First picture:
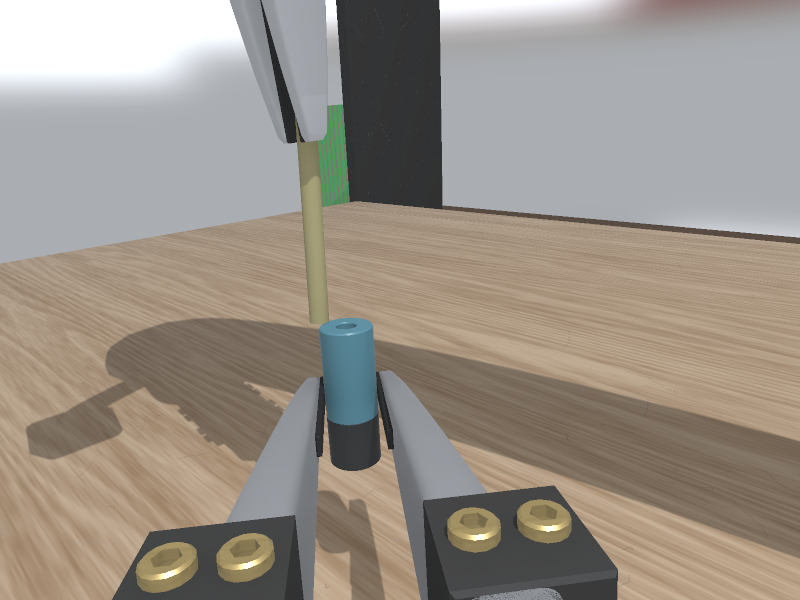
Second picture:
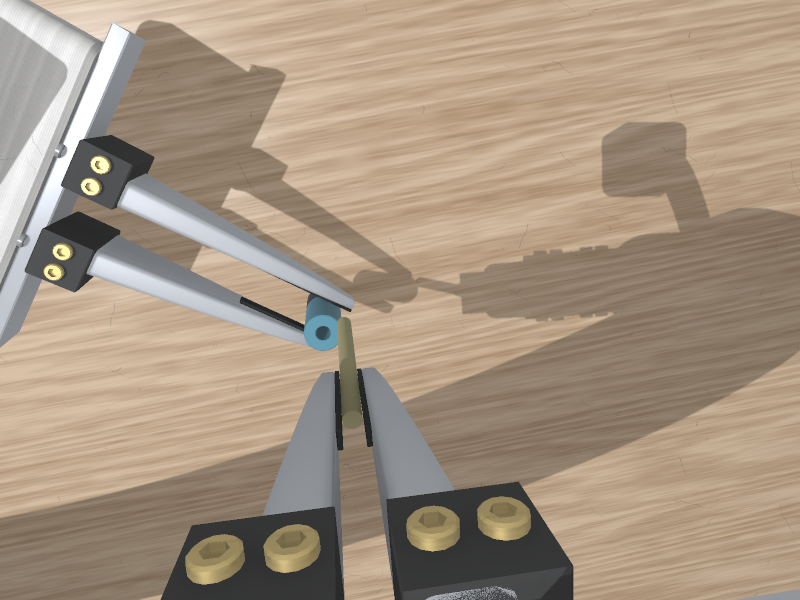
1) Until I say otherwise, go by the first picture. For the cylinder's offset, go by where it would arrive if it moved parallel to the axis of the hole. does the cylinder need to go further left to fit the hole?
no
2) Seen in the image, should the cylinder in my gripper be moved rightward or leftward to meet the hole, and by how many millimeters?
Rightward, 7.1 mm
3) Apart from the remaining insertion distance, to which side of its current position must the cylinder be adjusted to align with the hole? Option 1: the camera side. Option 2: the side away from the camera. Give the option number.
1
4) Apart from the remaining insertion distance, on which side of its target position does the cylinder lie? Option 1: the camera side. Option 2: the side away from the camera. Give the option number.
2
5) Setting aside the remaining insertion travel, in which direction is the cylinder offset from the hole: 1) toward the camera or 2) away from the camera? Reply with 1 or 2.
2
